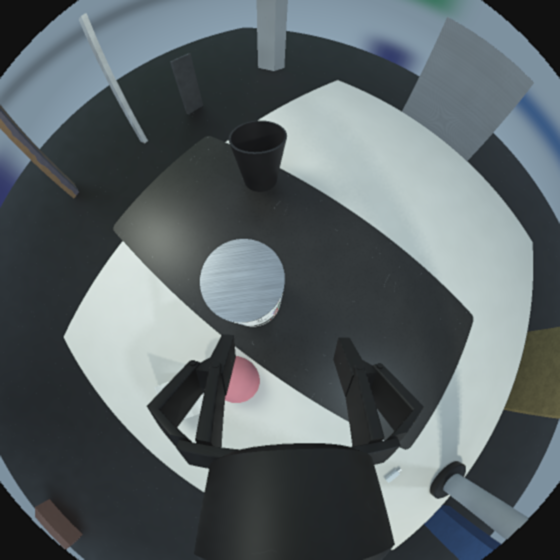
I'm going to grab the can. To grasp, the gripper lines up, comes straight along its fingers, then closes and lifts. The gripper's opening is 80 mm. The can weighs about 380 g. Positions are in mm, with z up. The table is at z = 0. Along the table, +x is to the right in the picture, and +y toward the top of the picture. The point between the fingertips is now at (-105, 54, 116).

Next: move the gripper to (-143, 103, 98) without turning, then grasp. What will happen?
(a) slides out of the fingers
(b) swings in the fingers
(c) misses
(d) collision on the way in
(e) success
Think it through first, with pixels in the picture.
Open fingertips: (199, 290) and (286, 294)
Their height above the table: 98 mm
Way in: clear.
The fingers overlap it by 23 mm from their tips.
Width at the pads: 73 mm
Once gripped, the pads press on it about 5° from head-on.
Weight: about 380 g
Center of mass: (248, 291)
The pads can hold that.
Answer: e

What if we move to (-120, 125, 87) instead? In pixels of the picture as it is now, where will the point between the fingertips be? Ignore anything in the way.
(267, 272)

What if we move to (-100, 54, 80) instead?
(289, 346)

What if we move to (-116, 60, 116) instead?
(272, 342)

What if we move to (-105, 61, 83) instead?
(283, 340)
